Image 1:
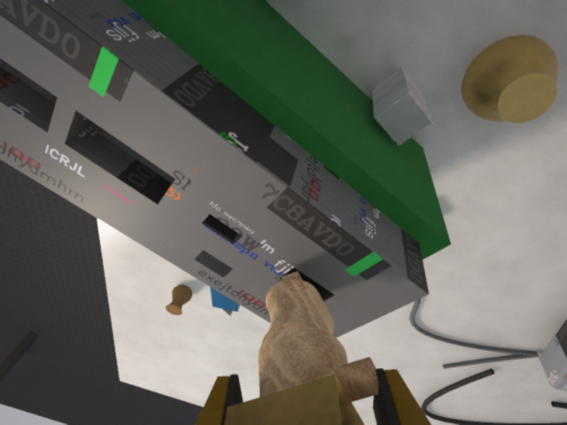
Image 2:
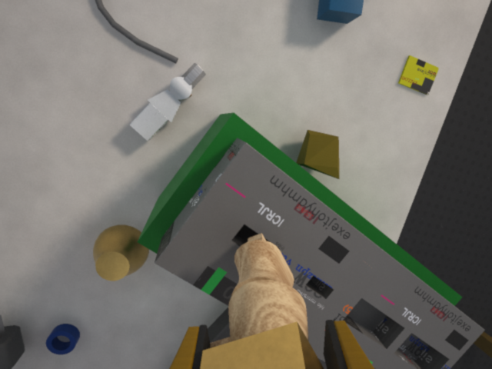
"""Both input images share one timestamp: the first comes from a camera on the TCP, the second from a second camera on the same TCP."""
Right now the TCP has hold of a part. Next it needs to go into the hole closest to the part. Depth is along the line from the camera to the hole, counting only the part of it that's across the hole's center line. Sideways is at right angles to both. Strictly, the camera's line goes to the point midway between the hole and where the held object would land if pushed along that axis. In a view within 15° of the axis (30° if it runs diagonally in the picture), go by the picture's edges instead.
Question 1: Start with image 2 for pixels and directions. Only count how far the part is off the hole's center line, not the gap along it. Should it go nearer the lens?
Yes

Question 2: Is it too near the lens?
No

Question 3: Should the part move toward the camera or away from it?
toward

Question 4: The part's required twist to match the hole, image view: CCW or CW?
CCW

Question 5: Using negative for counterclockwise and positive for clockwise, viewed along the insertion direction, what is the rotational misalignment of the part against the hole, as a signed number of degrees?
+26°

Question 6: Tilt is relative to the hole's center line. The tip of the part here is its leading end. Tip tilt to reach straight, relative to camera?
8° away from the camera.

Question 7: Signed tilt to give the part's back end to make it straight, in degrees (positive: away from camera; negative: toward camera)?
-8°

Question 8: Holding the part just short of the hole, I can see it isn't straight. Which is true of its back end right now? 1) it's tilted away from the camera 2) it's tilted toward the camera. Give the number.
1

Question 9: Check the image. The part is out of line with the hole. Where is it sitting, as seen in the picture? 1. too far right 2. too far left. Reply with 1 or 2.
1

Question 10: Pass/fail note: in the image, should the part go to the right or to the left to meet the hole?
To the left

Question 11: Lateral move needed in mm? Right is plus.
-2.1 mm

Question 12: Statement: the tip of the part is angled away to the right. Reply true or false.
true

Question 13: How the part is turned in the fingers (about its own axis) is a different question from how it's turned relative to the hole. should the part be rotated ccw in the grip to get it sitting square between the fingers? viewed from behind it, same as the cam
no

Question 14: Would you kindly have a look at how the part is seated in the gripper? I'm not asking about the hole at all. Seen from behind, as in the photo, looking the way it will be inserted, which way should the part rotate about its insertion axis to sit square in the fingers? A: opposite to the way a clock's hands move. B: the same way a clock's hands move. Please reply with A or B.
B

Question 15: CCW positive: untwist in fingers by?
-21°
